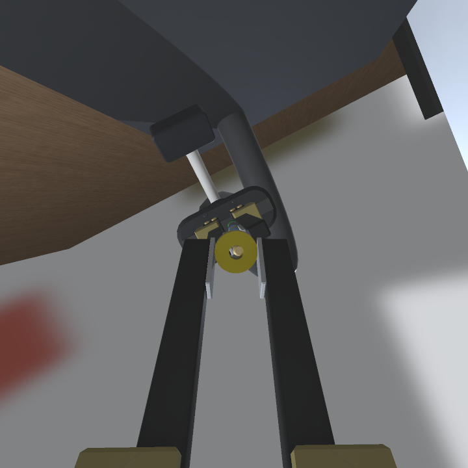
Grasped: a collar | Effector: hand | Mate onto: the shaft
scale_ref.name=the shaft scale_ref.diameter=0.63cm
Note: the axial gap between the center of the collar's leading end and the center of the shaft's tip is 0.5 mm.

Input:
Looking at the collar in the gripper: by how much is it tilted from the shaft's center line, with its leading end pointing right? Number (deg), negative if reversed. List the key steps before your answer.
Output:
Leading end at (235, 250)
10 mm back along its center line: (237, 254)
If it were straight, that would be at (236, 254)
The difference has a component of 0.6 px right
At about 2.09 px/mm, that's 0.6 / 2.09 = 0.3 mm
Its rear end leans asin(0.3 / 10) = 2° that way, so its leading end points left
Answer: -2
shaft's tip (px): (239, 250)
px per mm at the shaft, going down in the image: 1.9
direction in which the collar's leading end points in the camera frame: [-0.08, -0.15, 0.99]
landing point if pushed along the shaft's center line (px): (235, 250)
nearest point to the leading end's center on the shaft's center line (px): (239, 250)
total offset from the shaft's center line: 1.8 mm
